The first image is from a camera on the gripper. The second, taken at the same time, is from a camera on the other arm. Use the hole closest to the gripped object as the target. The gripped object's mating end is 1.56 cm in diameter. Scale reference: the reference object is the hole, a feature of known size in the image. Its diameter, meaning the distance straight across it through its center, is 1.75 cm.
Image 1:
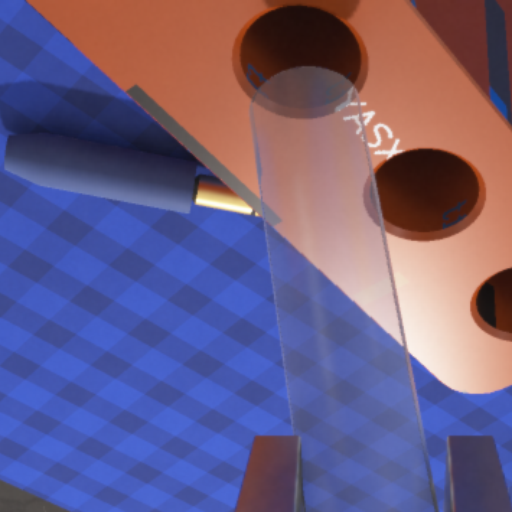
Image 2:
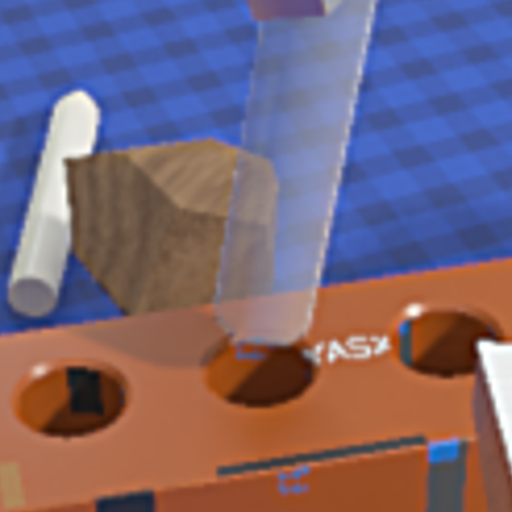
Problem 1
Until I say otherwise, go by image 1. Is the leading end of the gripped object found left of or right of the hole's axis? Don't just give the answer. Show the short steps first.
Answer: Tip at (303, 105), hole at (300, 63)
Gap along the axis ≈ 9.1 mm
Pushed straight in, it lands at (306, 63)
Its miss has a component of 6.3 px right
Scale that way ≈ 7.0 px/mm
Offset = 6.3 / 7.0 = 0.9 mm
Answer: Right
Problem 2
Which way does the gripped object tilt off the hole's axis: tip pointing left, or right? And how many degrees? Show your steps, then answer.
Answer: Tip at (303, 105)
50 mm back along its center line: (353, 407)
If it were straight, that would be at (285, 383)
The difference has a component of 71.0 px right
At about 8.36 px/mm, that's 71.0 / 8.36 = 8.5 mm
Its rear end leans asin(8.5 / 50) = 10° that way, so its tip points left
Answer: 10 degrees left
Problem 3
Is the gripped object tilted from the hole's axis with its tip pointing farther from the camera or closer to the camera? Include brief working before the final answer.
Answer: If it were straight, the gripped object would be seen about 39° from end-on
It's seen about 45° from end-on
Its rear end leans 45 - 39 = 6° farther from the camera, so its tip points closer to the camera
Answer: Closer
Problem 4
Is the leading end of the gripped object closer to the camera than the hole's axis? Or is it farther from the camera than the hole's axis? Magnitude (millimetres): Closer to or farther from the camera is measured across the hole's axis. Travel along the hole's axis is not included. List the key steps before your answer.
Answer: Image 1: tip at (303, 105), hole at (300, 63)
Image 2: tip at (260, 321), hole at (259, 367)
Let g be the gap along the axis, d the offset away from image 1's camera, and s the offset to the right in image 1
s ≈ 0.9 mm
In image 1 it looks 5.4 mm out along the axis: 0.6 g + 0.8 d = 5.4
In image 2 it looks 7.4 mm out along the axis: 0.76 g - 0.34 d + 0.56 s = 7.4
Solving: g = 9.1 mm, d = 0.0 mm
Answer: 0.0 mm
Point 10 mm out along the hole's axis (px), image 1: (297, 109)
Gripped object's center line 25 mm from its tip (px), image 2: (285, 185)
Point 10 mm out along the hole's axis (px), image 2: (258, 319)
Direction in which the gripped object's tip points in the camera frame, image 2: [-0.12, 0.77, 0.62]
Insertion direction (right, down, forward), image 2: [0.05, 0.72, 0.69]
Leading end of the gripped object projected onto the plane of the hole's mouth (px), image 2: (261, 364)
